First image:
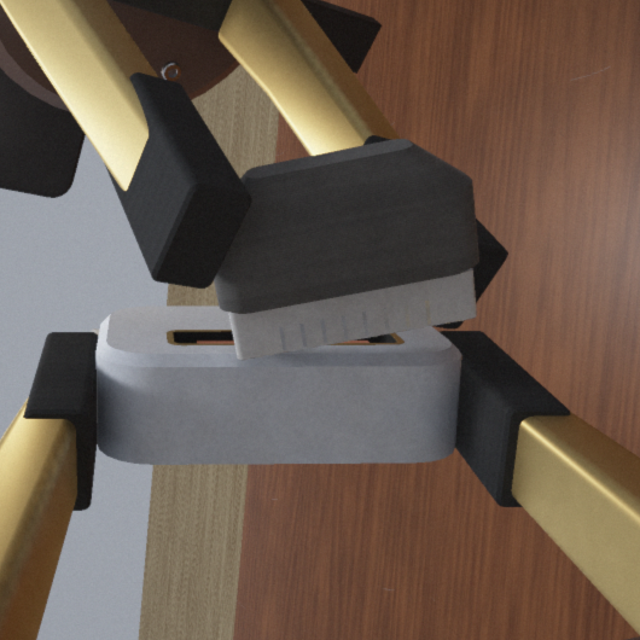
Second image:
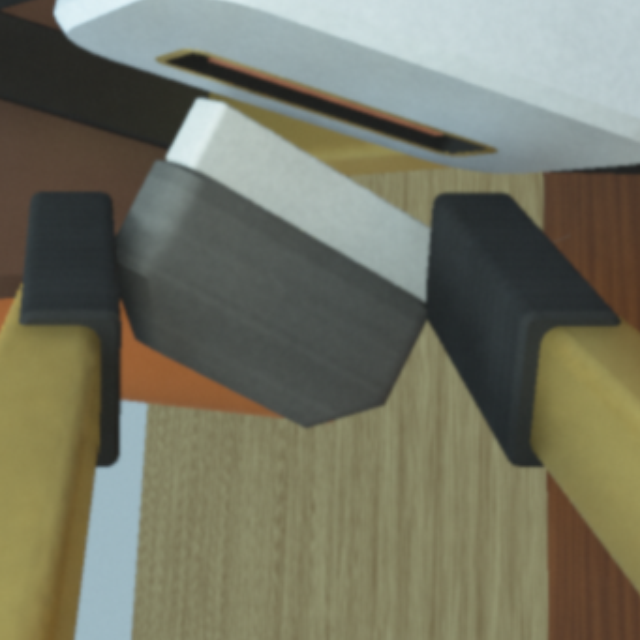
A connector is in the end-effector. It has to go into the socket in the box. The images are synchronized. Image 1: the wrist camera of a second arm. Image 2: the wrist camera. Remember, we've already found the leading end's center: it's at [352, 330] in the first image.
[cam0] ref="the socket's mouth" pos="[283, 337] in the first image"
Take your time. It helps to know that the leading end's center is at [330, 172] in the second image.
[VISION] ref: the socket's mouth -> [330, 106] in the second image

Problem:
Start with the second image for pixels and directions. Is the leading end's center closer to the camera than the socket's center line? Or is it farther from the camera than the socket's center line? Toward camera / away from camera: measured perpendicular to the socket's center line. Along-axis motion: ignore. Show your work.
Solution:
The second image: leading end at [330, 172], socket at [330, 106]
The first image: leading end at [352, 330], socket at [283, 337]
Let g be the gap along the axis, d the offset away from the second image's camera, and s the offset to the right in the second image
s ≈ 1.4 mm
In the second image it looks 6.8 mm out along the axis: 0.97 g + 0.22 d = 6.8
In the first image it looks 9.5 mm across the axis (right is positive): 0.63 d + 0.78 s = 9.5
Solving: g = 4.0 mm, d = 13.3 mm
Final answer: Farther
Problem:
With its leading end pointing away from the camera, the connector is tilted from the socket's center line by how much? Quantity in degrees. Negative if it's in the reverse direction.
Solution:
-2
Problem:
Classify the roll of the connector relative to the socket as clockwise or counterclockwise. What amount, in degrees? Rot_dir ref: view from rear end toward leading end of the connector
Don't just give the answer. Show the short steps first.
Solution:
Across its leading end, its midline runs from [209, 98] to [442, 240]
Matched to the socket, that would run from [205, 98] to [447, 241]
So it's rolled about 3° clockwise
Final answer: 3 degrees clockwise
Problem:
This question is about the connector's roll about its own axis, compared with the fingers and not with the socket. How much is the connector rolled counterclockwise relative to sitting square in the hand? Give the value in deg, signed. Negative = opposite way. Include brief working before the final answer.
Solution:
Across its leading end, its midline runs from [209, 98] to [442, 240]
Square in the fingers, that would run from [192, 99] to [469, 245]
So it's rolled about 23° clockwise
Final answer: -23
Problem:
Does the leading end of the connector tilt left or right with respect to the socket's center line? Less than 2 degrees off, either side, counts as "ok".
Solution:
Right
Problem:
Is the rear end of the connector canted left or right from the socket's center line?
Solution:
Left
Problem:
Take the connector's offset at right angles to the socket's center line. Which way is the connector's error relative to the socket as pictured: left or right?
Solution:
Right
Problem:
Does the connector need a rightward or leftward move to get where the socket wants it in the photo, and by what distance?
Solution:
Leftward, 1.4 mm
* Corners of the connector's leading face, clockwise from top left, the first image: [235, 341], [464, 299], [478, 318], [238, 362]
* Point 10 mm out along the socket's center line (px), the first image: [285, 272]
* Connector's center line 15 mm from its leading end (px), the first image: [338, 229]
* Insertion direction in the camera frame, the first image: [0.00, 0.98, 0.20]
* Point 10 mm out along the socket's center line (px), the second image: [309, 206]
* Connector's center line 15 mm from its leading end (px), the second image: [265, 299]
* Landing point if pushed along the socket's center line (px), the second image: [337, 136]
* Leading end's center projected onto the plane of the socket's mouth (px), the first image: [351, 357]
